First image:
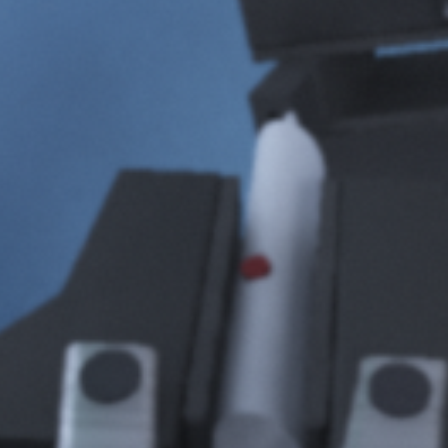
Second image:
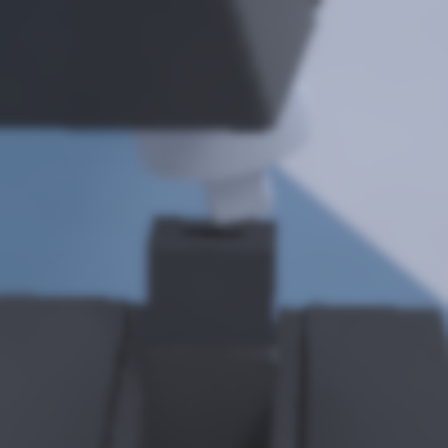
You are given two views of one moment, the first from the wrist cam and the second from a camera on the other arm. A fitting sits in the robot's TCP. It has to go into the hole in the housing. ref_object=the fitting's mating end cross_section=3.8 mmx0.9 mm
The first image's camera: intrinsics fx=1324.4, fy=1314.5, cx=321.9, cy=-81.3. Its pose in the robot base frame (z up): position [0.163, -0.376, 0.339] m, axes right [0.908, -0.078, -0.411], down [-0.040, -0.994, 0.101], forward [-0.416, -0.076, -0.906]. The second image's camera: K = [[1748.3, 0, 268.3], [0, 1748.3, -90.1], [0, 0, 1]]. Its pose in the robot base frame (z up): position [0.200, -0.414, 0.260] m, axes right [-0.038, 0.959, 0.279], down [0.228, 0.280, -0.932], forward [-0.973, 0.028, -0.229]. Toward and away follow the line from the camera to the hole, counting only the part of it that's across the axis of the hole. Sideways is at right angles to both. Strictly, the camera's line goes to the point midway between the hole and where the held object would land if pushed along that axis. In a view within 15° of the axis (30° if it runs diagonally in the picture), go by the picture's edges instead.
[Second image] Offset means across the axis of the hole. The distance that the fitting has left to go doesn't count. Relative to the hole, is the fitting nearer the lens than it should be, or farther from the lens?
Nearer
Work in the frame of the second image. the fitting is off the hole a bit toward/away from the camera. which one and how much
toward, 4.2 mm
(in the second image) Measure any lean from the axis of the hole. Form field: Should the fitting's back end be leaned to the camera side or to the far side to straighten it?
The back end should be leaned 17.5° to the far side.
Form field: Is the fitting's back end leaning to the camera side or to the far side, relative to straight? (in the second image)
The back end leans 17.5° to the camera side.
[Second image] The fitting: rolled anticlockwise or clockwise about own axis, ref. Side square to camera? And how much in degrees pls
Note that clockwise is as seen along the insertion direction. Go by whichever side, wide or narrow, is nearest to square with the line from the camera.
Can't tell exactly from this view: probably between 27.0° clockwise and 6.0° anticlockwise. A closer look or another angle would help.
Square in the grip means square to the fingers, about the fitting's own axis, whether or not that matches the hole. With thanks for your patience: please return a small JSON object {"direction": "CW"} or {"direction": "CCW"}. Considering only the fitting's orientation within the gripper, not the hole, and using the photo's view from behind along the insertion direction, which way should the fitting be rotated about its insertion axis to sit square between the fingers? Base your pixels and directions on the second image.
{"direction": "CW"}
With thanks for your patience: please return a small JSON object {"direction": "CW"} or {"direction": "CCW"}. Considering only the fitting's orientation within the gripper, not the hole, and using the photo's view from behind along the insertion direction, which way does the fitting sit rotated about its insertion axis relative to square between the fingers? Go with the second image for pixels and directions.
{"direction": "CCW"}
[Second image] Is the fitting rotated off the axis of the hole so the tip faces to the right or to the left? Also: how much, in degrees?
right, 11.8°
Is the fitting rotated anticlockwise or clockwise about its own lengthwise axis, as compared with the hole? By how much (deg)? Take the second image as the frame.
anticlockwise, 3.0°
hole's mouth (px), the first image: (275, 128)
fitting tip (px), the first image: (294, 126)
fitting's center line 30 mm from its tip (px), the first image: (271, 353)
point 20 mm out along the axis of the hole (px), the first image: (187, 233)
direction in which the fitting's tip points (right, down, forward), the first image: [0.05, -0.50, 0.86]
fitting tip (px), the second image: (243, 213)
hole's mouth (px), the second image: (212, 232)
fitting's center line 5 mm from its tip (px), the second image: (227, 148)
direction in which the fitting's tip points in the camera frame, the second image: [0.18, 0.85, 0.50]
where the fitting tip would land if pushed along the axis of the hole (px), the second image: (242, 261)
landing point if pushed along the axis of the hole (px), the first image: (305, 112)
